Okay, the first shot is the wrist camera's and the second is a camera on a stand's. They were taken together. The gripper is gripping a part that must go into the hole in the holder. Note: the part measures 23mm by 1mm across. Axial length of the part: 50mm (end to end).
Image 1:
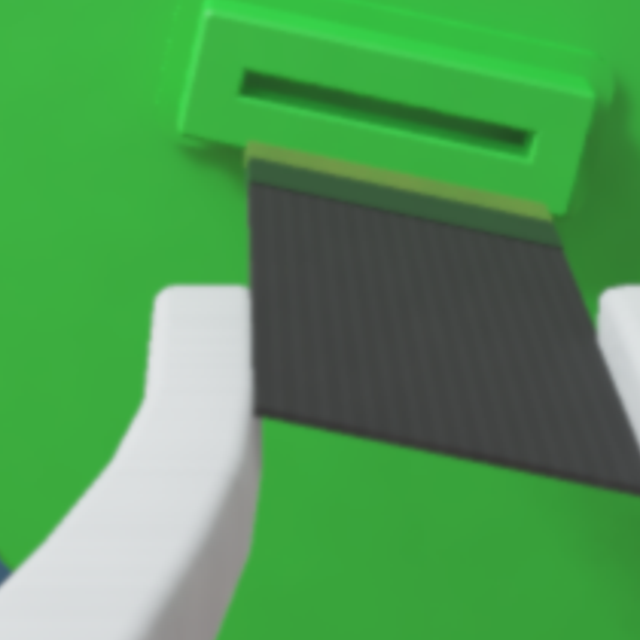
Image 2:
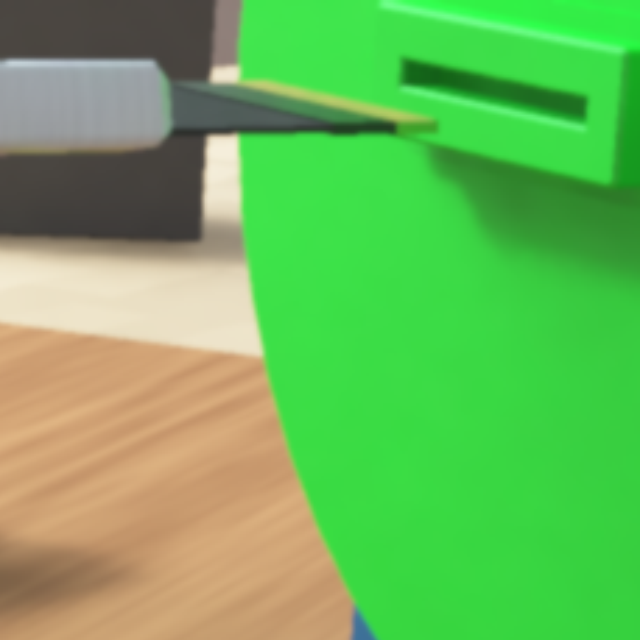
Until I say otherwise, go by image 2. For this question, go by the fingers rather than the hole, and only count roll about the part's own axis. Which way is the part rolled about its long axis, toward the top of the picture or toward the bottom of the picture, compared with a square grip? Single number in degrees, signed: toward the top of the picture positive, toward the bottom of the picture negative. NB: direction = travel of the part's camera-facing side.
-13
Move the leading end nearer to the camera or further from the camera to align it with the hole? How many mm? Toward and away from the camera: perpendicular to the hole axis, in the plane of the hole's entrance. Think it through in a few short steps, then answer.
Image 2: leading end at [350, 106], hole at [490, 92]
Image 1: leading end at [395, 178], hole at [387, 115]
Let g be the gap along the axis, d the offset away from image 2's camera, and s the offset downward in image 2
s ≈ 1.0 mm
In image 2 it looks 11.0 mm out along the axis: 0.79 g + 0.62 d = 11.0
In image 1 it looks -0.5 mm across the axis (right is positive): -0.95 d - 0.3 s = -0.5
Solving: g = 13.8 mm, d = 0.2 mm
So: 0.2 mm nearer
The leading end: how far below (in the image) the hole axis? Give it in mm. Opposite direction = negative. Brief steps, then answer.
Leading end at [350, 106], hole at [490, 92]
Gap along the axis ≈ 13.9 mm
Pushed straight in, it lands at [488, 104]
Its miss has a component of 12.7 px toward the bottom of the picture
Scale that way ≈ 12.51 px/mm
Offset = 12.7 / 12.51 = 1.0 mm
So: +1.0
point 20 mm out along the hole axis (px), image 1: [404, 190]
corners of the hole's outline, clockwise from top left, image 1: [245, 71], [535, 134], [529, 159], [239, 97]
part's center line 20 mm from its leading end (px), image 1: [416, 269]
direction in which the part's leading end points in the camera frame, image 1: [-0.01, -0.20, 0.98]
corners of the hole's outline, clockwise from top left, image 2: [402, 59], [585, 98], [583, 126], [400, 86]
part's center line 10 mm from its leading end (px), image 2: [246, 108]
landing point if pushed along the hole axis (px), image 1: [384, 127]
